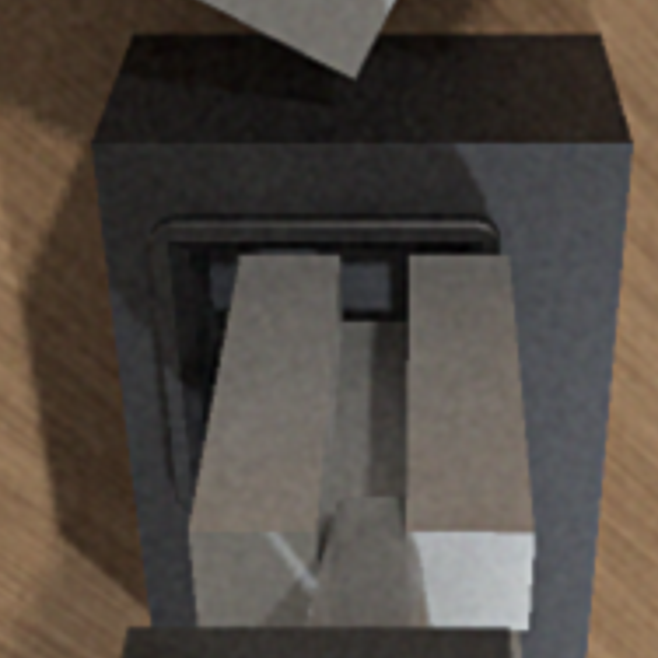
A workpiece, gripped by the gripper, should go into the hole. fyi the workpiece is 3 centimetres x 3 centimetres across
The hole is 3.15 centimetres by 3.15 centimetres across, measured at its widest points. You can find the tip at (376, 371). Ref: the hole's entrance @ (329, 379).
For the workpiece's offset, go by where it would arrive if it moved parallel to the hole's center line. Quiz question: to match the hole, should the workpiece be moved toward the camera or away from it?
Away from it

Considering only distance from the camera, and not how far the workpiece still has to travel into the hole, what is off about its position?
It is too close to the camera

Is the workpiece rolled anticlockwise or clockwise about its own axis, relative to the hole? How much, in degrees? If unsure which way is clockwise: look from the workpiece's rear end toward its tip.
0 degrees

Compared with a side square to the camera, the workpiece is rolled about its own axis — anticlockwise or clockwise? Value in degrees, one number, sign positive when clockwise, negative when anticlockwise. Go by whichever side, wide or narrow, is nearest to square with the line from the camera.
-3

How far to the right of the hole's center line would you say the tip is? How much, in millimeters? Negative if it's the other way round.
+5.5

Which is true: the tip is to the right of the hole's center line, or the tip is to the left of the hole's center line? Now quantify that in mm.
Right, 5.5 mm

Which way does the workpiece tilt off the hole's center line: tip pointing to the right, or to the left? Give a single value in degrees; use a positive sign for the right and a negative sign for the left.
+1
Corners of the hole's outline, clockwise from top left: (186, 258), (464, 258), (458, 488), (207, 488)
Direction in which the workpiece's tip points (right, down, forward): [0.00, -0.63, 0.78]
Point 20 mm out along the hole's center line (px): (323, 472)
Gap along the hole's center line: 2.0 mm
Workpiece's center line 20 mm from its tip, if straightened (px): (374, 465)
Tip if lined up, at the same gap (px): (328, 388)
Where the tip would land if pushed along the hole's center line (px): (376, 362)
